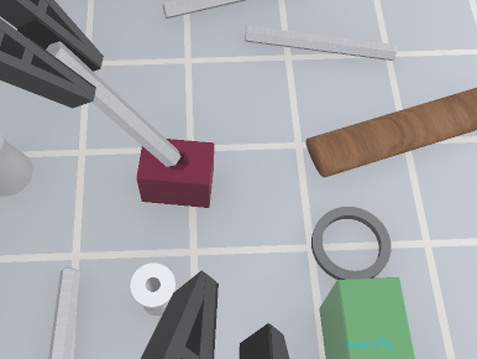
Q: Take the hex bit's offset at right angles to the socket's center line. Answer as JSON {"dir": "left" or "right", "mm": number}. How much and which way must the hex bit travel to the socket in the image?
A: {"dir": "right", "mm": 1.9}
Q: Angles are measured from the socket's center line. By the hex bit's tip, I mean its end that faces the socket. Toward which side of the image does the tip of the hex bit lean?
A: Right
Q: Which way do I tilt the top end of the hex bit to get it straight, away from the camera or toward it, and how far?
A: Toward the camera, 7 degrees
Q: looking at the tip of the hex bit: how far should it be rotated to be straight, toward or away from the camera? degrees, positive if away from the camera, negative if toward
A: +7°
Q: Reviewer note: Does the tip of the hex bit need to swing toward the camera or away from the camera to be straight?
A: The tip needs to swing 7° away from the camera.
